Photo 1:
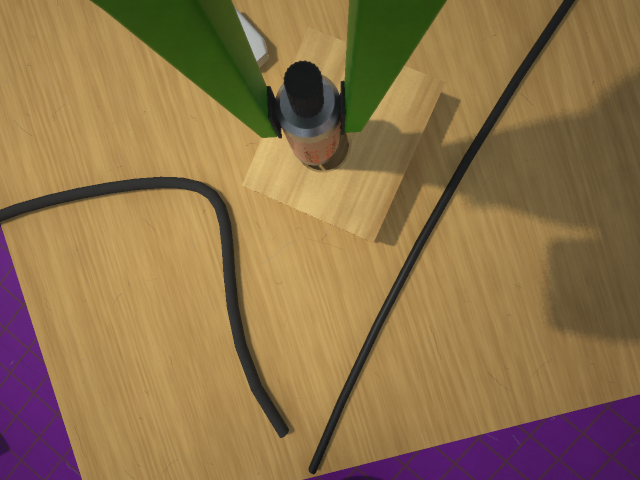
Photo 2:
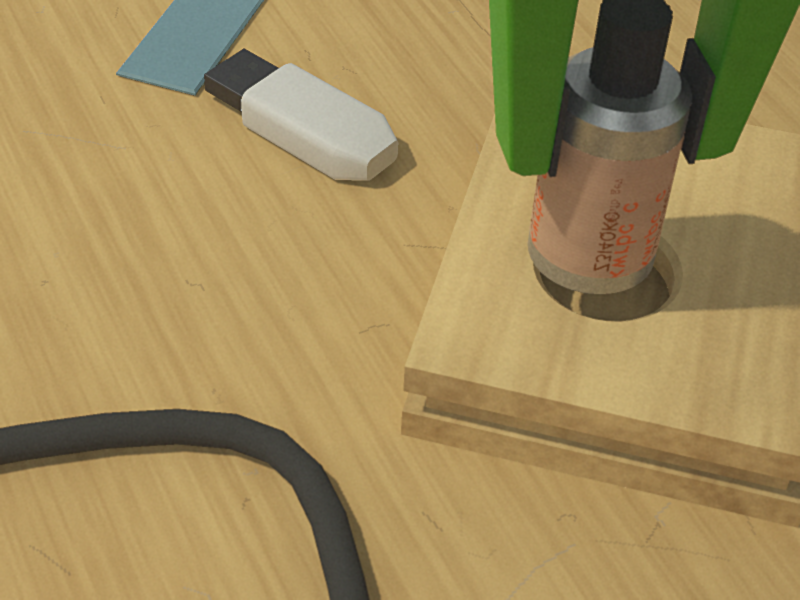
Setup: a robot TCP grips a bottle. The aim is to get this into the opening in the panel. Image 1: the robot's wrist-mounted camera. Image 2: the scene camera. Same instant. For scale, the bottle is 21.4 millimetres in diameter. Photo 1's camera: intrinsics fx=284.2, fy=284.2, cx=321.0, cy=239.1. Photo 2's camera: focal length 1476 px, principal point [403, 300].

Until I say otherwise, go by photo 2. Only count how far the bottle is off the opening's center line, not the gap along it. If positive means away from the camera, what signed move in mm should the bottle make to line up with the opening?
+1.2 mm

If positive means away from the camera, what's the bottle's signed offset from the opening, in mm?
-1.2 mm

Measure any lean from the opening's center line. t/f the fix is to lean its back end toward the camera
true

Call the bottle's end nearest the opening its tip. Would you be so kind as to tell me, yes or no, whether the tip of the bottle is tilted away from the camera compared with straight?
No

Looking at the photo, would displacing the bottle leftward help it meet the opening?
No

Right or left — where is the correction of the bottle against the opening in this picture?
Right

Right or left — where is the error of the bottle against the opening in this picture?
Left
